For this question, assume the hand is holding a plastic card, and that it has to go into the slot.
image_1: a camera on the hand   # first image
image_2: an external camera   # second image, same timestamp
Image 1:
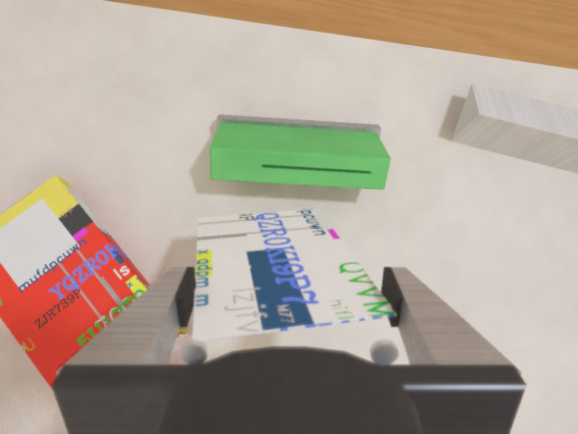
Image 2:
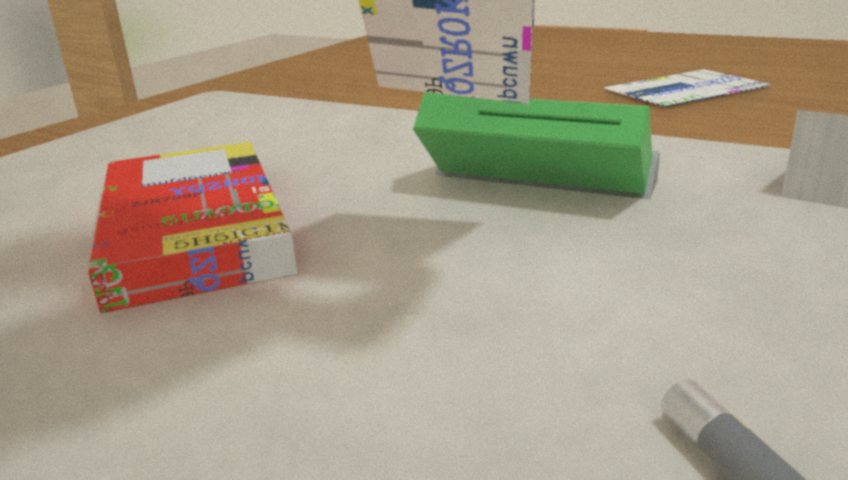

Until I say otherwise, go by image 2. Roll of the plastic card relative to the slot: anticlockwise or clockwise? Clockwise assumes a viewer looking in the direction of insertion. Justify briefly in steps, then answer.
Across its tip, its midline runs from (383, 86) to (524, 102)
Matched to the slot, that would run from (384, 82) to (523, 106)
So it's rolled about 4° anticlockwise
Answer: Anticlockwise

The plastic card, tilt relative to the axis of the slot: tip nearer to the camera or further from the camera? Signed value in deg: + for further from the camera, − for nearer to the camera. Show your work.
If it were straight, the plastic card would be seen about 37° from end-on
It's seen about 41° from end-on
Its back end leans 41 - 37 = 4° further from the camera, so its tip points nearer to the camera
Answer: -4

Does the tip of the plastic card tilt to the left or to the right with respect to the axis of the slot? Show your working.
Tip at (452, 94)
30 mm back along its center line: (445, 30)
If it were straight, that would be at (425, 42)
The difference has a component of 23.1 px to the right
At about 3.21 px/mm, that's 23.1 / 3.21 = 7.2 mm
Its back end leans asin(7.2 / 30) = 14° that way, so its tip points to the left
Answer: Left

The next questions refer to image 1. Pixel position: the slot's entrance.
(316, 169)

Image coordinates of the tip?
(259, 213)

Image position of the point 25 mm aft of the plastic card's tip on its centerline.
(267, 235)

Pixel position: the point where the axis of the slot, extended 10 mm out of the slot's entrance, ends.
(317, 178)

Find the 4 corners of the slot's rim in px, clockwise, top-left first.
(264, 165), (368, 171), (368, 174), (264, 168)

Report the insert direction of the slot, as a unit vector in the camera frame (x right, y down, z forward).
[0.00, -0.51, 0.86]

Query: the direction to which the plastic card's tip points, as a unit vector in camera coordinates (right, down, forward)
[-0.18, -0.35, 0.92]

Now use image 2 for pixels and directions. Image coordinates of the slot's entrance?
(546, 117)

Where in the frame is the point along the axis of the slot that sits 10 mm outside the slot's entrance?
(541, 103)

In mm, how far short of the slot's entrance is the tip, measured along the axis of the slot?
29.3 mm

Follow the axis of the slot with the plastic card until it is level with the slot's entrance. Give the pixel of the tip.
(473, 135)

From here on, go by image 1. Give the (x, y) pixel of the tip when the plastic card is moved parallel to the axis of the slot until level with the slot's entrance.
(263, 184)
